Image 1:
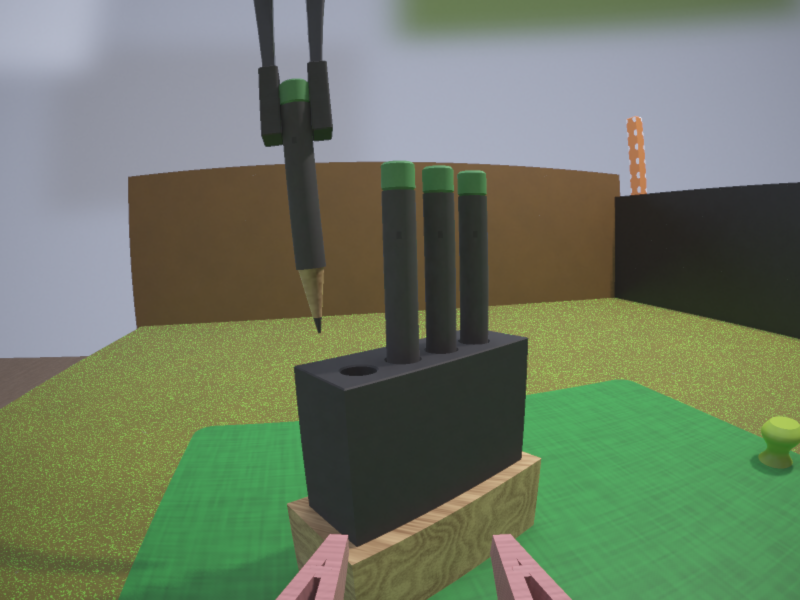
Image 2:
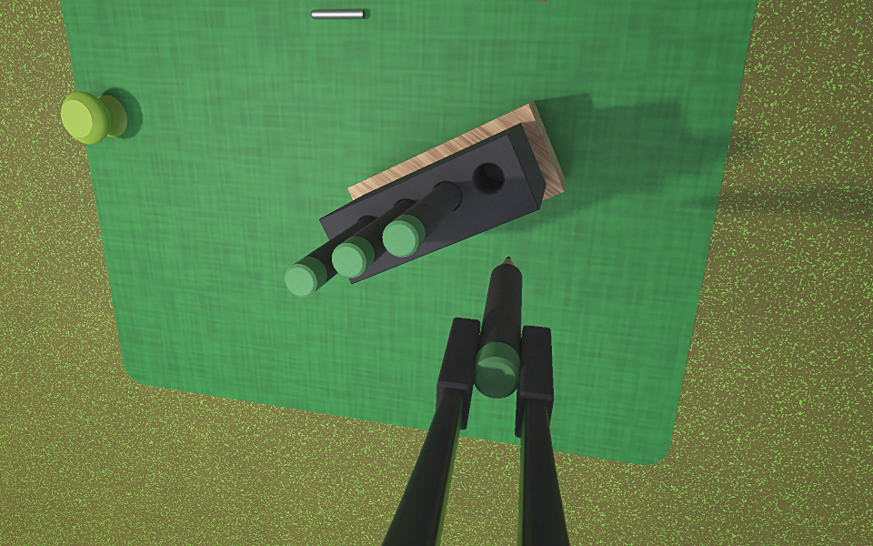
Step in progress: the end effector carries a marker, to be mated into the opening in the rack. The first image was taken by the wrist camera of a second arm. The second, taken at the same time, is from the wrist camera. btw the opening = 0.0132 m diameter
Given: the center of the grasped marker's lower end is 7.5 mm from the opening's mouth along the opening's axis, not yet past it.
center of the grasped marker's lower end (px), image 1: [319, 333]
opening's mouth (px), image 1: [358, 370]
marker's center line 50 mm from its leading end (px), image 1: [304, 214]
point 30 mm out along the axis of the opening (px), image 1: [354, 286]
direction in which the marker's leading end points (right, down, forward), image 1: [0.10, 0.98, 0.15]
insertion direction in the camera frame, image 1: [0.03, 0.99, 0.14]
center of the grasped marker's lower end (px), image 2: [508, 257]
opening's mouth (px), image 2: [488, 178]
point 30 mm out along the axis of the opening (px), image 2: [477, 191]
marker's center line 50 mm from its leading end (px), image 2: [504, 299]
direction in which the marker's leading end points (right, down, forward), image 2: [0.15, -0.33, 0.93]
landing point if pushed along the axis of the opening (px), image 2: [510, 252]
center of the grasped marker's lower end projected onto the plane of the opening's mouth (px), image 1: [320, 350]
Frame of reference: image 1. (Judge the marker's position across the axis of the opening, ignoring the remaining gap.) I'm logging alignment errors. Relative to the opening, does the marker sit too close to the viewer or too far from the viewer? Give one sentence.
It sits too far from the viewer.
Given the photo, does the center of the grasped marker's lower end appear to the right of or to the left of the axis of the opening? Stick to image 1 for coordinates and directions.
left
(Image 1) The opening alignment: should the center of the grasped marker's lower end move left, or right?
right
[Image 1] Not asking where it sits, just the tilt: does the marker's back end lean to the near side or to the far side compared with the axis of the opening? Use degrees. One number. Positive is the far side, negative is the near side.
0
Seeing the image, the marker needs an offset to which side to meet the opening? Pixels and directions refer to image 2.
The left
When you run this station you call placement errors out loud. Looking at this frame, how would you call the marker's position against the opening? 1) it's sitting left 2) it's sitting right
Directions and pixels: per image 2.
2
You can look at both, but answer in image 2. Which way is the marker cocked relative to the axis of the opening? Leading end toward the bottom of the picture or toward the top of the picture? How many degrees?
0°
